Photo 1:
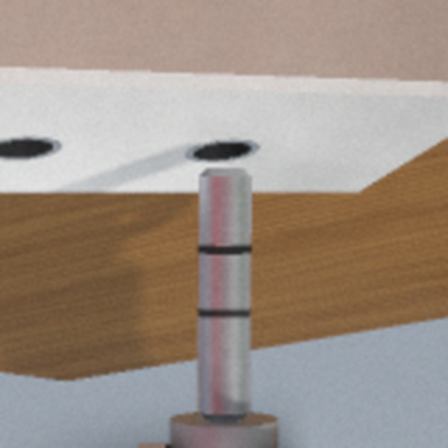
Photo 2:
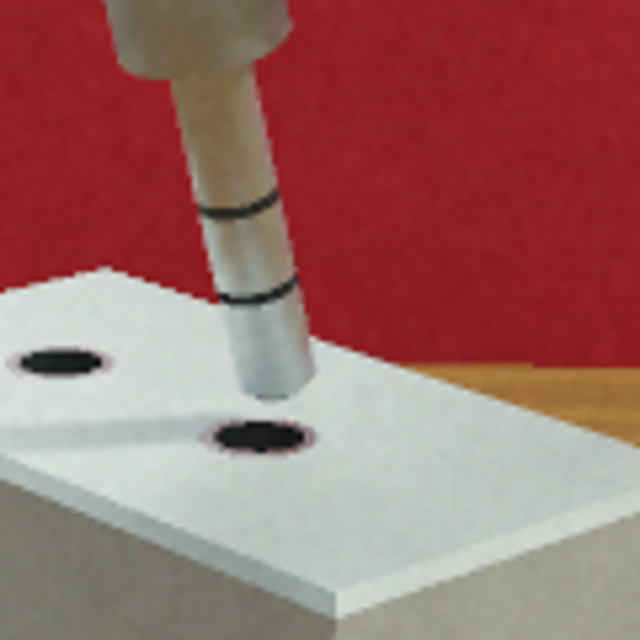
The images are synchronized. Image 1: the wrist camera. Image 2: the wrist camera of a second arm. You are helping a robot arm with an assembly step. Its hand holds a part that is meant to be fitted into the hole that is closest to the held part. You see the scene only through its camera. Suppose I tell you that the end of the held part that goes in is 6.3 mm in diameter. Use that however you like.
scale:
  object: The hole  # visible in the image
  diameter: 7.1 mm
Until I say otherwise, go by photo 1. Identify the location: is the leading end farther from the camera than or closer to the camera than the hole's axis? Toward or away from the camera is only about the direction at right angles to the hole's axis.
closer
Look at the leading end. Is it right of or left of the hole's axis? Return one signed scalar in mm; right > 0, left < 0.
0.1
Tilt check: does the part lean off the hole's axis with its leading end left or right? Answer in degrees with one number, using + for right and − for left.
6.0
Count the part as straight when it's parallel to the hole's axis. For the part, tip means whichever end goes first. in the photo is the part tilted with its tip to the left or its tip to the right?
right
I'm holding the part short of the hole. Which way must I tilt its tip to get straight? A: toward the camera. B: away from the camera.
B
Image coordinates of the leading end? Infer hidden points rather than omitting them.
(224, 168)
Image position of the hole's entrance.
(222, 151)
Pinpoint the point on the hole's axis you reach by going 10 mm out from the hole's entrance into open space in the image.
(230, 232)
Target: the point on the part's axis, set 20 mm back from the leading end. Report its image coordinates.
(224, 337)
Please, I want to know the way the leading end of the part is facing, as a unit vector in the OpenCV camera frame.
[0.00, -0.99, -0.17]
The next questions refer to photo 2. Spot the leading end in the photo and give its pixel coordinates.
(279, 387)
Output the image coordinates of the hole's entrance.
(259, 437)
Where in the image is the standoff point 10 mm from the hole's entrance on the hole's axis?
(260, 314)
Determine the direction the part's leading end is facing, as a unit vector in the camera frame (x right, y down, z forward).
[0.17, 0.91, 0.39]
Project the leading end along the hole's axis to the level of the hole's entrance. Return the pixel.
(278, 424)
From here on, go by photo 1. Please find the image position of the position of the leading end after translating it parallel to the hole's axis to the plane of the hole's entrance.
(222, 142)
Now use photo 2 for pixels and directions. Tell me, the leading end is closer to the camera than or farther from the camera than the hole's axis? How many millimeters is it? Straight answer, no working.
3.0 mm farther
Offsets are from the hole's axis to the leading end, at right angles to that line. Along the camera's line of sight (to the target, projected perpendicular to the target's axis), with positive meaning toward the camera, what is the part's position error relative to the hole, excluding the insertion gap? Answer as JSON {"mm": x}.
{"mm": -3.0}
